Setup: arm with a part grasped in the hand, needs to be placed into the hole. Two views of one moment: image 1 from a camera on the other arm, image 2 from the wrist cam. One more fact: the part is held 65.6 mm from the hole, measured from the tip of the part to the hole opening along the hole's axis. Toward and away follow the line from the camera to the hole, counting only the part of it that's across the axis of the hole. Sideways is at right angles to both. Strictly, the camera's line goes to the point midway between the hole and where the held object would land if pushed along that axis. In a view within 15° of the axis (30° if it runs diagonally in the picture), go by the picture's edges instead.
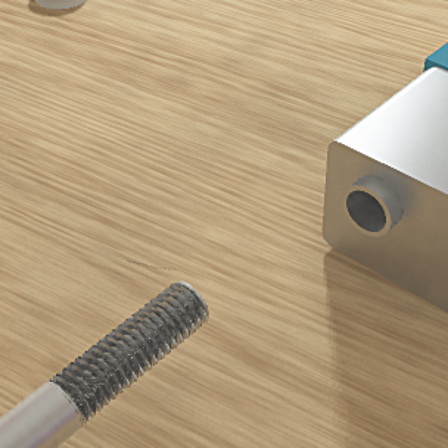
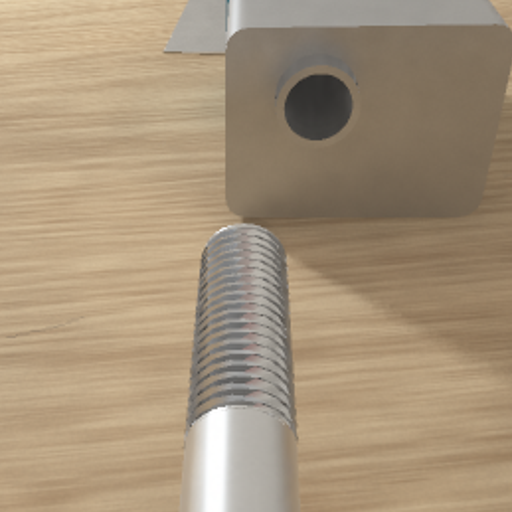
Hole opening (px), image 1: (365, 211)
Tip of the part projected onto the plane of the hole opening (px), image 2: (245, 116)
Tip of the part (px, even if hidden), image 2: (243, 259)
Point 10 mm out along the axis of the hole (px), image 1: (348, 226)
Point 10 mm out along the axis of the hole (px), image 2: (320, 124)
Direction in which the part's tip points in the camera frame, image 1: [0.64, -0.52, 0.57]
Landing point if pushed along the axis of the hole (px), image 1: (324, 193)
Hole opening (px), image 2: (318, 107)
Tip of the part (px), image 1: (191, 301)
